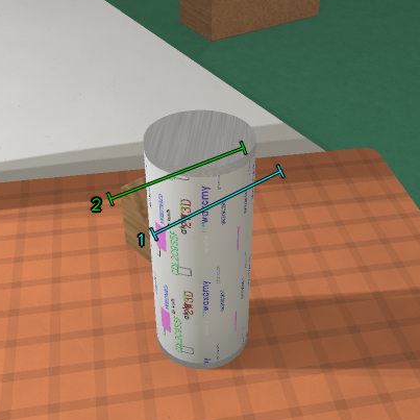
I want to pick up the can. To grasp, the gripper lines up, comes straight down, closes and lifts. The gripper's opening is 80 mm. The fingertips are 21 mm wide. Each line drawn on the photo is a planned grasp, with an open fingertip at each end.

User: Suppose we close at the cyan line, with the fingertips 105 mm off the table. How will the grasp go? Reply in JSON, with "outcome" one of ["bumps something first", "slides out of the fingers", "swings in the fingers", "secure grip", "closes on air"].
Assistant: {"outcome": "secure grip"}
